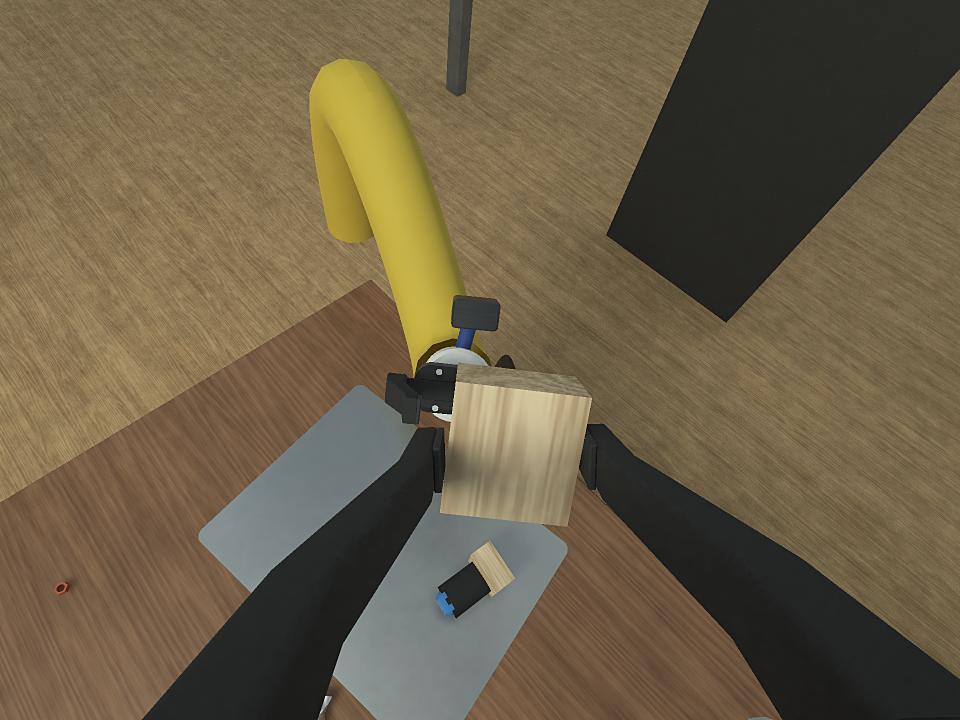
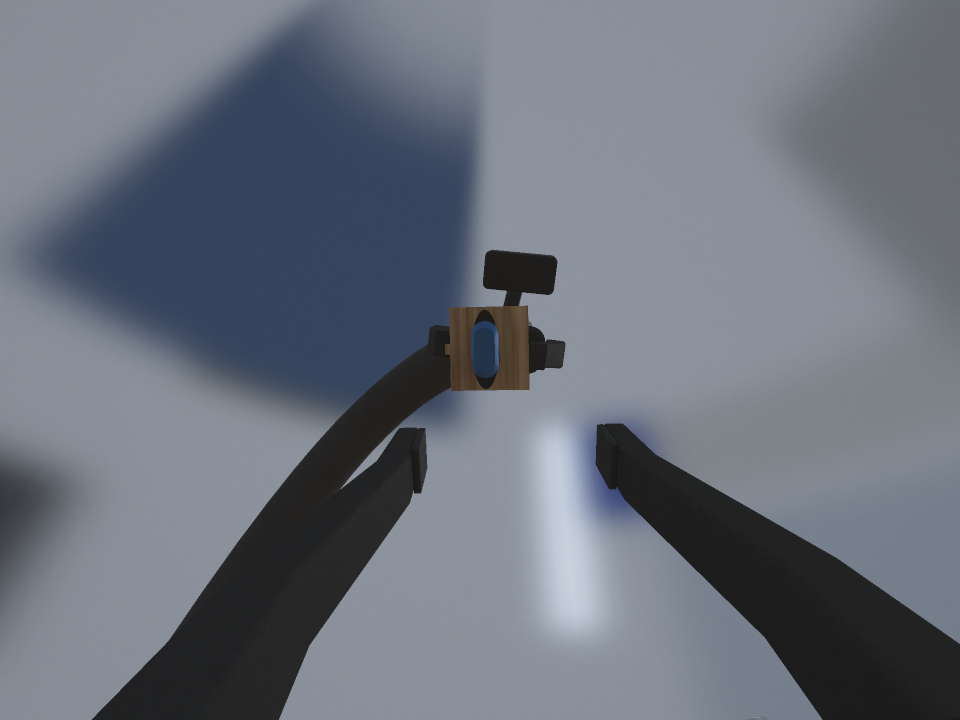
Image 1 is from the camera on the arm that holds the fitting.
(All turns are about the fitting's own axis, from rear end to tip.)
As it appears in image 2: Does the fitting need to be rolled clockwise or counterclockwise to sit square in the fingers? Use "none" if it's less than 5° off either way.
clockwise
